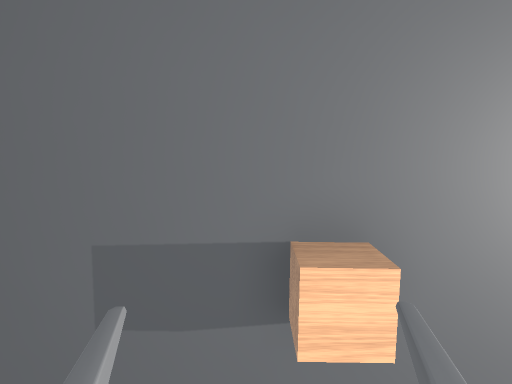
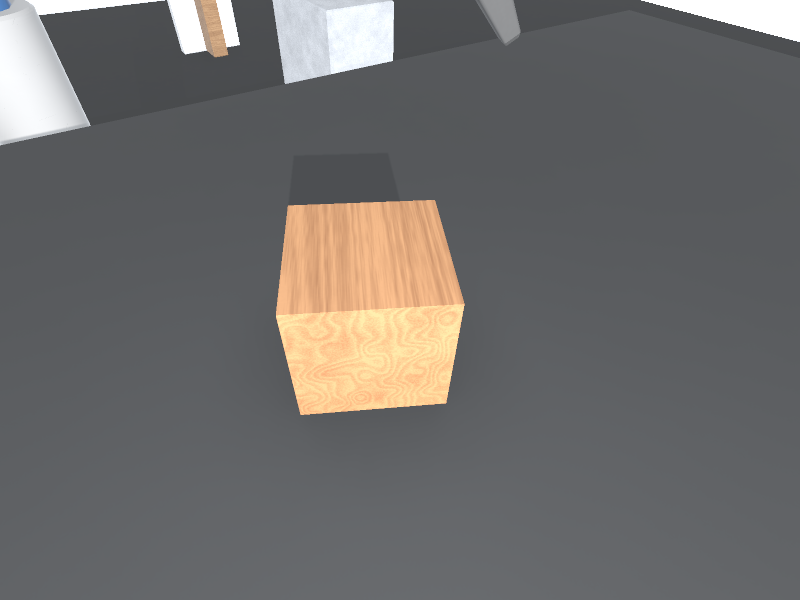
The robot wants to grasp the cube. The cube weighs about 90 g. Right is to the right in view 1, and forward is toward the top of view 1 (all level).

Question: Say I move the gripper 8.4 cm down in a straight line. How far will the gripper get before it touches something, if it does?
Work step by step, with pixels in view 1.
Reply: Path of the gripper's tip: [260, 306] to [259, 243]
Height above the table: 11.4 cm to 3.1 cm
After 6.9 cm, a finger hits the cube at [351, 268].
Answer: About 6.9 cm
